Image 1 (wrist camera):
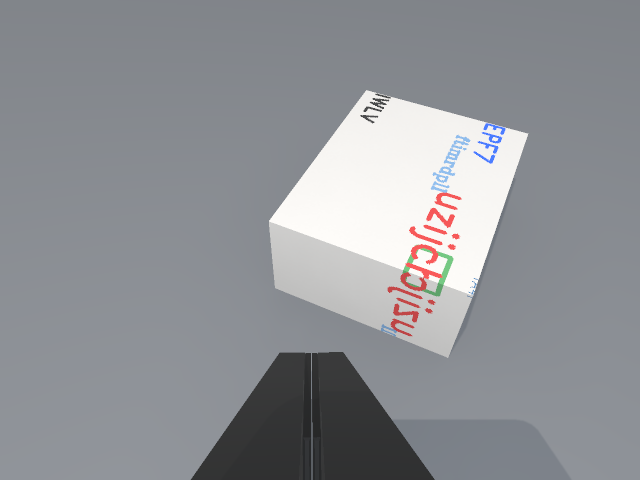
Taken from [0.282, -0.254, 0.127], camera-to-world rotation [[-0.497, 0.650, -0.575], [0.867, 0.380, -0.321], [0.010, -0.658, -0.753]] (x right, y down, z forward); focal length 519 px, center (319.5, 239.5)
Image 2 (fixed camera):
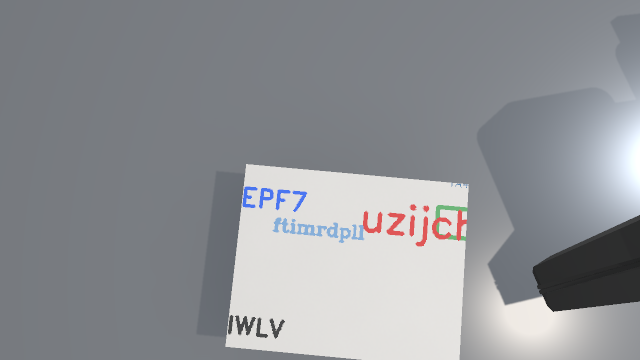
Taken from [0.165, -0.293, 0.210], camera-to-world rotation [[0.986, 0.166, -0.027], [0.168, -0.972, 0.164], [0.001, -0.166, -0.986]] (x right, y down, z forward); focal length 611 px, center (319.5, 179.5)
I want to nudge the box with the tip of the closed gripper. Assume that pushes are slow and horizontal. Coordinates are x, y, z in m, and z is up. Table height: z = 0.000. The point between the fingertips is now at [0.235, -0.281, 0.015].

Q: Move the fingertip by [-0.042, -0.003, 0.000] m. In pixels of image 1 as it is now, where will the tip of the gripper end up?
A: [377, 257]

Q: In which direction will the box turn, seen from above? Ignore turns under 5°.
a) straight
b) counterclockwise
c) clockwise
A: a

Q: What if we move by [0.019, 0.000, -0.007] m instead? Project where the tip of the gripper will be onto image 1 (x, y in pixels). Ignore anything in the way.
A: [268, 471]

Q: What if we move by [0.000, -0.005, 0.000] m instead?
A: [291, 372]

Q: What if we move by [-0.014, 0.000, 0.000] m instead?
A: [340, 337]

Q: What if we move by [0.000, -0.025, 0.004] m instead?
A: [223, 329]

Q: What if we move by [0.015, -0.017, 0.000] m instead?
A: [213, 403]
